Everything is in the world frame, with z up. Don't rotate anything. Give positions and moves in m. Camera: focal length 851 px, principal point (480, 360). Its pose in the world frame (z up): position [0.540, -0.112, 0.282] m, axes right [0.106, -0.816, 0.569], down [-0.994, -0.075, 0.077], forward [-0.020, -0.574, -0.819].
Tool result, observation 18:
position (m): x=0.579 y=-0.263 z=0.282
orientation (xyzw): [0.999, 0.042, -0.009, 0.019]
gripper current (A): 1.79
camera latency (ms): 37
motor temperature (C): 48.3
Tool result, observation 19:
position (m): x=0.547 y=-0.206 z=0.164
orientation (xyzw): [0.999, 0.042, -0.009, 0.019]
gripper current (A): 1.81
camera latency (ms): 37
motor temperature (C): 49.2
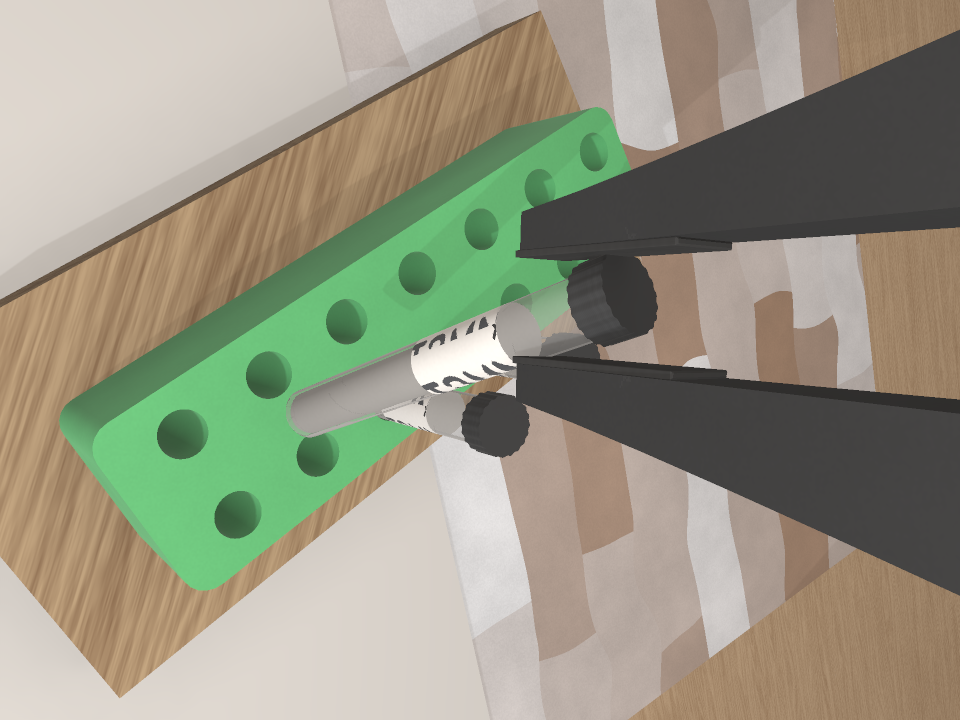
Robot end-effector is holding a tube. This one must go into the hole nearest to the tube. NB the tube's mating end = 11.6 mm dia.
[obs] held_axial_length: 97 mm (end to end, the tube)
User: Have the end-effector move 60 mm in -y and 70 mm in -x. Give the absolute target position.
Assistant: x=0.477 y=-0.266 z=0.164

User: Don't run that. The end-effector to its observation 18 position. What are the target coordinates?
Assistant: x=0.579 y=-0.263 z=0.282
